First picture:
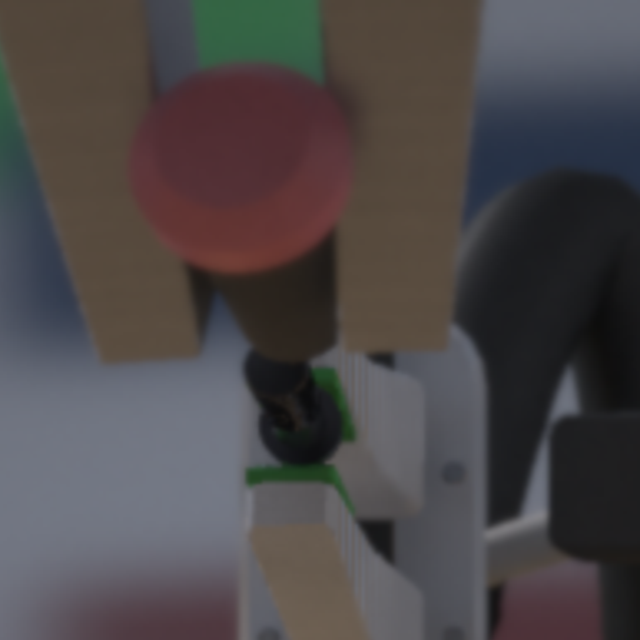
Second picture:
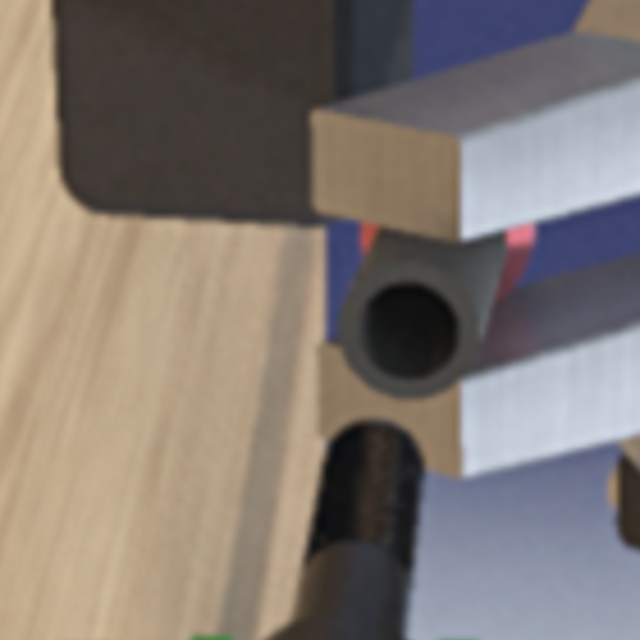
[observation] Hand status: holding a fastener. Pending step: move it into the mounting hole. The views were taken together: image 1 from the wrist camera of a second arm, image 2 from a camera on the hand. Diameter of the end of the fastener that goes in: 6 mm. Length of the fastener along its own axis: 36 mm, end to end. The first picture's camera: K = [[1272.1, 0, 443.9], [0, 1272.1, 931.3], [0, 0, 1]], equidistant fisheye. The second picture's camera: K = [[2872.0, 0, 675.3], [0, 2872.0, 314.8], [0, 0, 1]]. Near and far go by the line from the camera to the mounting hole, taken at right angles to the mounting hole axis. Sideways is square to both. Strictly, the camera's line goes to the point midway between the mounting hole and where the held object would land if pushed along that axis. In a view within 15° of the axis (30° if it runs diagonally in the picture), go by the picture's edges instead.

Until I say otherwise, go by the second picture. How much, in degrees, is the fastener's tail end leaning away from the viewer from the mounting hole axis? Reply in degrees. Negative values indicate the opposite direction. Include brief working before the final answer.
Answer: If it were straight, the fastener would be seen about 20° from end-on
It's seen about 21° from end-on
Its tail end leans 21 - 20 = 1° away from the viewer, so its tip points toward the viewer
Answer: 1
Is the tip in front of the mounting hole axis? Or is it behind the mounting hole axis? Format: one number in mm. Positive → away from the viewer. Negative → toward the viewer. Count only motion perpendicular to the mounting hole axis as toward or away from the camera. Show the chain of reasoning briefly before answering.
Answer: The second picture: tip at (373, 464), mounting hole at (408, 331)
The first picture: tip at (275, 366), mounting hole at (295, 306)
Let g be the gap along the axis, d the offset away from the second picture's camera, and s the offset to the right in the second picture
s ≈ 0.9 mm
In the second picture it looks 7.7 mm out along the axis: 0.29 g + 0.96 d - 0.01 s = 7.7
In the first picture it looks 4.4 mm out along the axis: 0.33 g + 0.01 d - 0.94 s = 4.4
Solving: g = 15.8 mm, d = 3.3 mm
Answer: 3.3
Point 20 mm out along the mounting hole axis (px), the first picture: (320, 374)
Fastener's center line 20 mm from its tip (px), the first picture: (292, 406)
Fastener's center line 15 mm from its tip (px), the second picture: (358, 568)
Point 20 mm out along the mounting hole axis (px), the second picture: (370, 429)
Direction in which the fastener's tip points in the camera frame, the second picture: [-0.05, -0.31, 0.95]
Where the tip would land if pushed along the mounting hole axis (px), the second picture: (403, 384)
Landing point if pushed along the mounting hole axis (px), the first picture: (248, 312)
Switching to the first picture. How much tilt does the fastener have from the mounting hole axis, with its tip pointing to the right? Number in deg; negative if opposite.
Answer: 1
